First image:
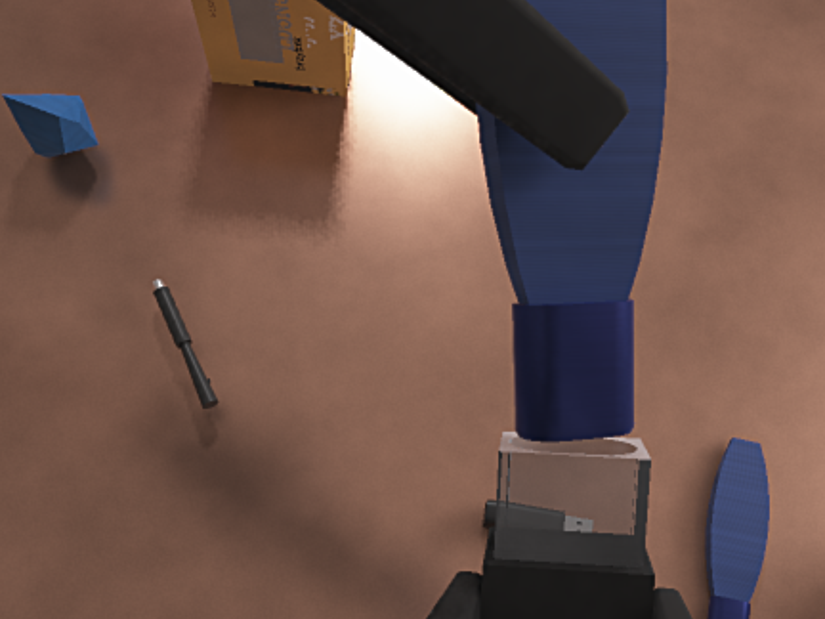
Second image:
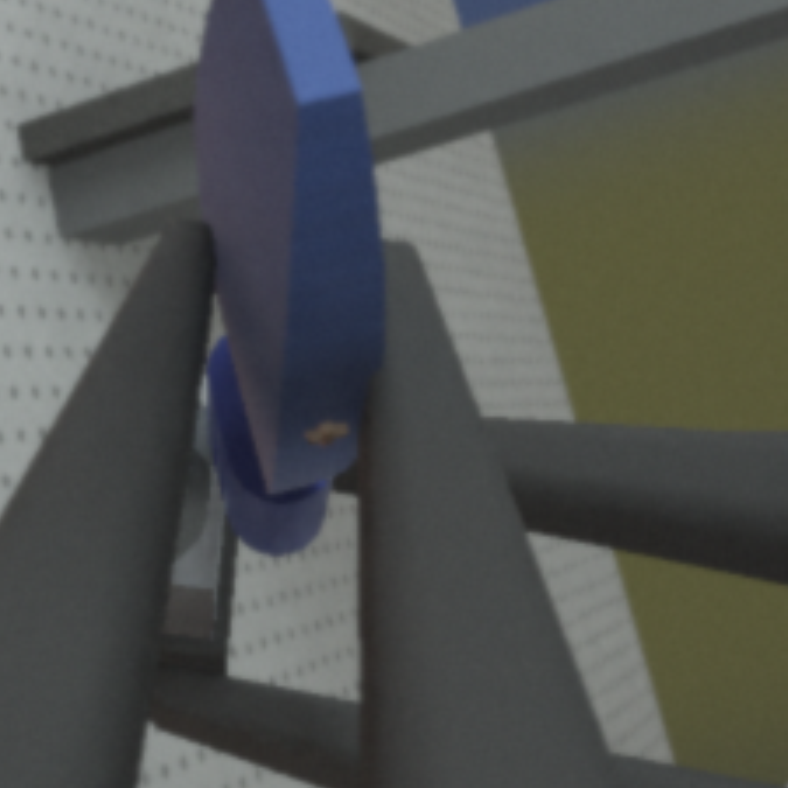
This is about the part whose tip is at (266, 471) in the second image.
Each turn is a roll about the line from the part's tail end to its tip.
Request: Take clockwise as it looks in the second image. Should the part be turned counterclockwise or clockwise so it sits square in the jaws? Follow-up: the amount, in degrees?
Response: clockwise, 20°
